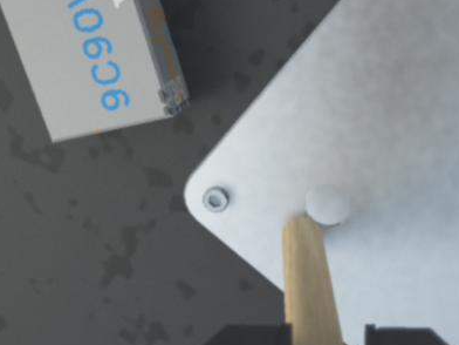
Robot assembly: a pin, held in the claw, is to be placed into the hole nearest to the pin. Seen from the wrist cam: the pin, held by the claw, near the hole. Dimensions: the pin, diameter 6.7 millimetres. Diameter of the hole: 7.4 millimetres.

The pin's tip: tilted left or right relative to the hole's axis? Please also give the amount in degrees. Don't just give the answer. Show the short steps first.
Tip at [301, 235]
30 mm back along its center line: [313, 329]
If it were straight, that would be at [273, 326]
The difference has a component of 39.2 px right
At about 8.14 px/mm, that's 39.2 / 8.14 = 4.8 mm
Its back end leans asin(4.8 / 30) = 9° that way, so its tip points left
Answer: 9° left

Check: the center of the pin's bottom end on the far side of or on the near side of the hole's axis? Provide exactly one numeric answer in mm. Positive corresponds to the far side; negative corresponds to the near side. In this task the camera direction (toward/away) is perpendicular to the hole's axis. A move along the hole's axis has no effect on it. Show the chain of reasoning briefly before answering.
Tip at [301, 235], hole at [327, 206]
Gap along the axis ≈ 0.7 mm
Pushed straight in, it lands at [302, 234]
Its miss has a component of 33.9 px to the far side
Scale that way ≈ 5.82 px/mm
Offset = 33.9 / 5.82 = 5.8 mm
Answer: 5.8
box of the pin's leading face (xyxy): [280, 216, 322, 254]
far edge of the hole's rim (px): [321, 226]
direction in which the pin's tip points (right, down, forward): [-0.09, -0.41, 0.91]
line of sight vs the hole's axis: 20°
